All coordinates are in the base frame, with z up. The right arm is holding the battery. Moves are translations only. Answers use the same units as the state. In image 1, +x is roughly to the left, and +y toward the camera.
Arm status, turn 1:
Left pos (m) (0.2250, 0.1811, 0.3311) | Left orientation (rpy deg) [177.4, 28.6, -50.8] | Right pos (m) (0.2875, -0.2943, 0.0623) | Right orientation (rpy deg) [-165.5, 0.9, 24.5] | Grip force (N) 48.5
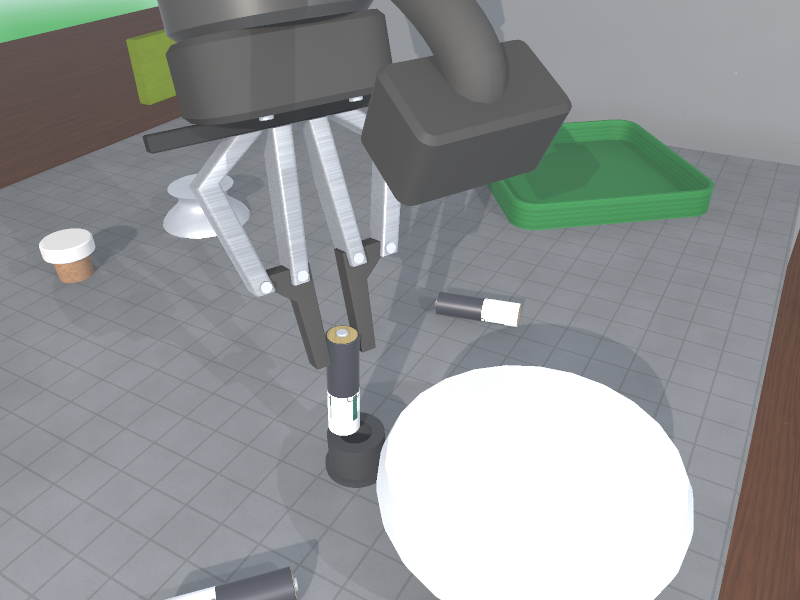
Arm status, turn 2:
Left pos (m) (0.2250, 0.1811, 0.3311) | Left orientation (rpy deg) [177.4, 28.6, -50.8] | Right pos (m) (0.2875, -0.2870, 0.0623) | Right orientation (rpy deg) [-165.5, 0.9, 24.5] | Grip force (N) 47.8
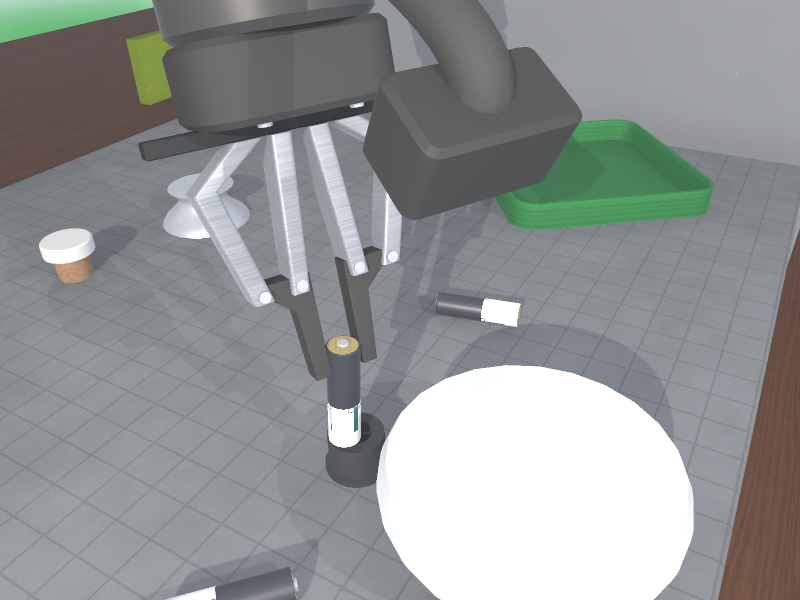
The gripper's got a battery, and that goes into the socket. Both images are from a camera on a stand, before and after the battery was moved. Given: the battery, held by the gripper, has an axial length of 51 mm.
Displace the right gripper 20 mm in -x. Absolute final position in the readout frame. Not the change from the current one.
(0.2675, -0.2870, 0.0623)
